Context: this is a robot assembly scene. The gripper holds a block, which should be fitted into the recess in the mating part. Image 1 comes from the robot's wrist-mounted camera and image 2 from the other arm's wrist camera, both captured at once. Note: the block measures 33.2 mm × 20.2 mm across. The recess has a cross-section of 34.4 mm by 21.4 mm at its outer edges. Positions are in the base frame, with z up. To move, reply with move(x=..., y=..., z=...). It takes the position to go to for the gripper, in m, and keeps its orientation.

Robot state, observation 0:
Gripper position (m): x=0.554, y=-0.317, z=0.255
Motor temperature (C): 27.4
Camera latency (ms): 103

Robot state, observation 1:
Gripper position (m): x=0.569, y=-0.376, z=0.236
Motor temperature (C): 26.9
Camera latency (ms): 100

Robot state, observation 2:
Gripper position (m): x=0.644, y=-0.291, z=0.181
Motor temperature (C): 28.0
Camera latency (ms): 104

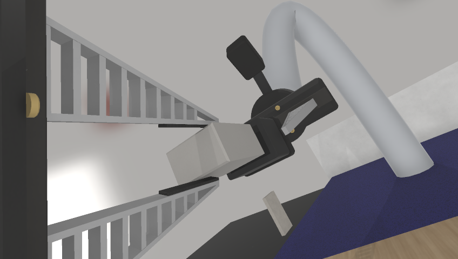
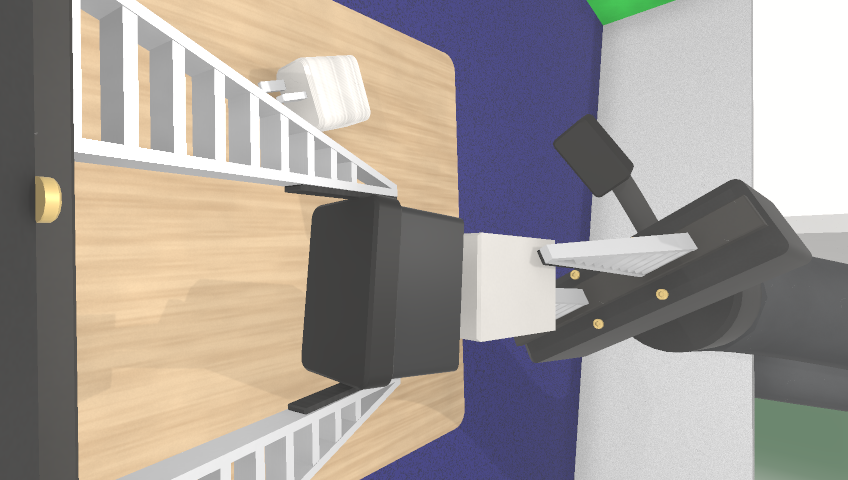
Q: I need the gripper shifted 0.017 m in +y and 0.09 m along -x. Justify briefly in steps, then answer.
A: Now at x=0.644, y=-0.291, z=0.181
Move by x=-0.090, y=0.017, z=0.000
x: 0.644 - 0.090 = 0.554
y: -0.291 + 0.017 = -0.274
z: 0.181 + 0.000 = 0.181
=> move(x=0.554, y=-0.274, z=0.181)
